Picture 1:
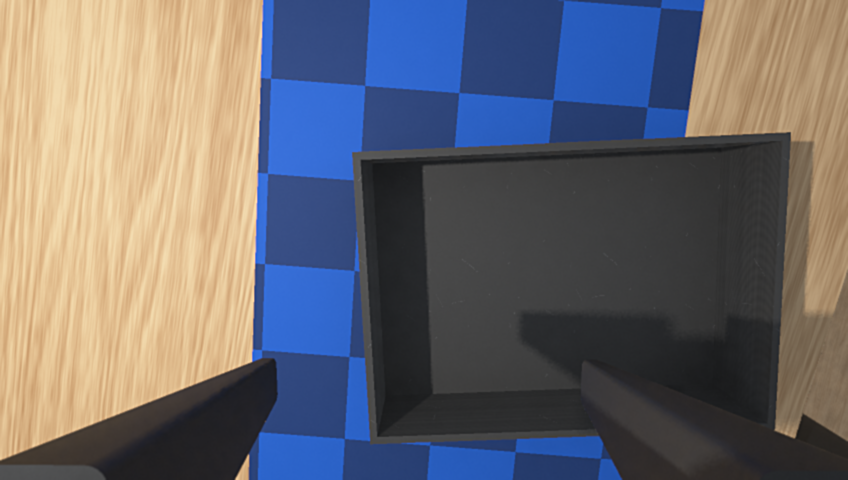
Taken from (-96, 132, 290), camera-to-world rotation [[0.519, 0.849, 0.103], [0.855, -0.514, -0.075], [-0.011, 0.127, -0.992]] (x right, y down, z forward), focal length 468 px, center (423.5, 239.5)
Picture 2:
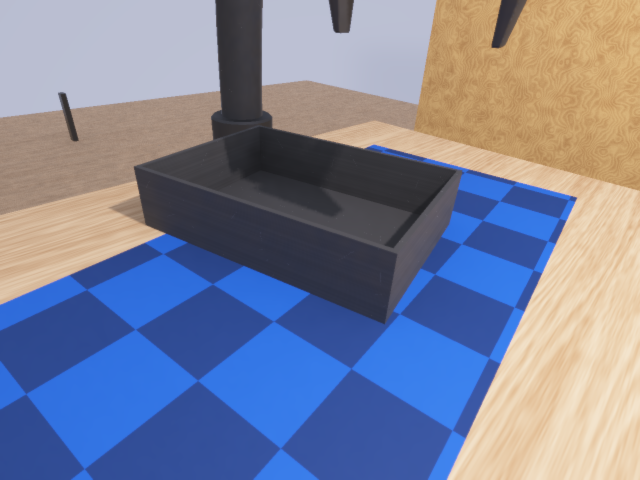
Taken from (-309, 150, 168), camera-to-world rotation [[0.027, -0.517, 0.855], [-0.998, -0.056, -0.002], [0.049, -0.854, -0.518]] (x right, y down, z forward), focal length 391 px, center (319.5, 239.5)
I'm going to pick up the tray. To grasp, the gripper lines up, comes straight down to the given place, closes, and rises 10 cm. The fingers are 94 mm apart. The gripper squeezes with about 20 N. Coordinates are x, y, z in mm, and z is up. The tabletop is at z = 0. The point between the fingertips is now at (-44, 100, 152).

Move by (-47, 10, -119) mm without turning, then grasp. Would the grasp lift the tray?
Yes.
